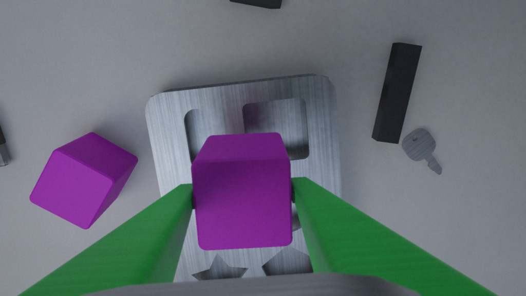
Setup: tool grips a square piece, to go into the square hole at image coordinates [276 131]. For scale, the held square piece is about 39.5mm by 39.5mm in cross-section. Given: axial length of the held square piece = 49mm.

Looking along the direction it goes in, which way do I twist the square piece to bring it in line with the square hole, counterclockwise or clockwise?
Twist it 4° counterclockwise.

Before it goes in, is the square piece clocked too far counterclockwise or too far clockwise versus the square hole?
clockwise

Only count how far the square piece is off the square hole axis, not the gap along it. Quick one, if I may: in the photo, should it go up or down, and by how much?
Up, 10.9 mm

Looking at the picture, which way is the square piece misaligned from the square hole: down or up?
Down

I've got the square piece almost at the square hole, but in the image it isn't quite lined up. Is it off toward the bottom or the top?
bottom

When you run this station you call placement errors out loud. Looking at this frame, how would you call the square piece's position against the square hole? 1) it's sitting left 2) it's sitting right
1
